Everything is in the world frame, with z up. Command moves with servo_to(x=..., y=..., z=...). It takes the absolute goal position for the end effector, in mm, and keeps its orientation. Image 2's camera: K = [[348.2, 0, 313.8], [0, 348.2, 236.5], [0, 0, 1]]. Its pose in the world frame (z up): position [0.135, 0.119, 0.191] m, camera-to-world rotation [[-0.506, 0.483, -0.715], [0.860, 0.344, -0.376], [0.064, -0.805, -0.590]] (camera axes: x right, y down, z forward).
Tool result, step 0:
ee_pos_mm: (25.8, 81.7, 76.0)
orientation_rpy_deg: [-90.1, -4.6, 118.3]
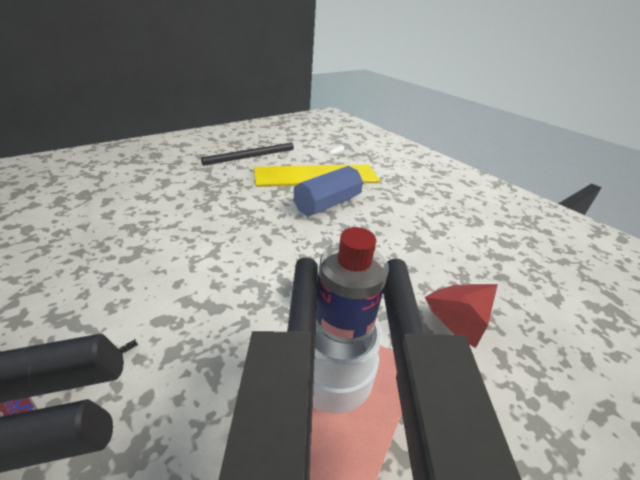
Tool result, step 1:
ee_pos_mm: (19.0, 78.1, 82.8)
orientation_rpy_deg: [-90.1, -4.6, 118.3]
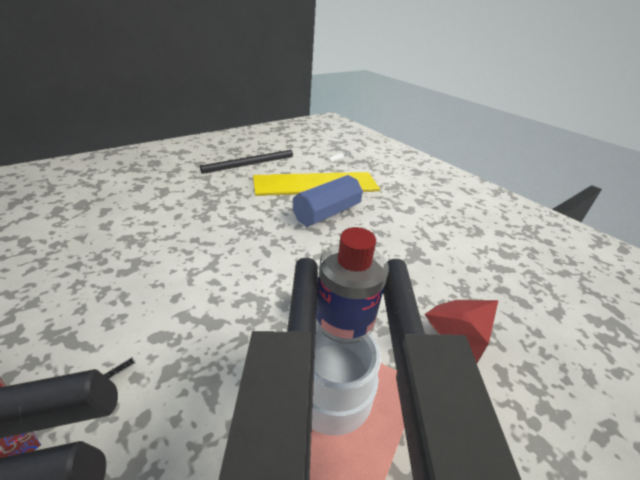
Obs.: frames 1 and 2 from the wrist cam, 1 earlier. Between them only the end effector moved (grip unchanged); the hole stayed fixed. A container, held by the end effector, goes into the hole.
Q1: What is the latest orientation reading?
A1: [-90.1, -4.6, 118.3]
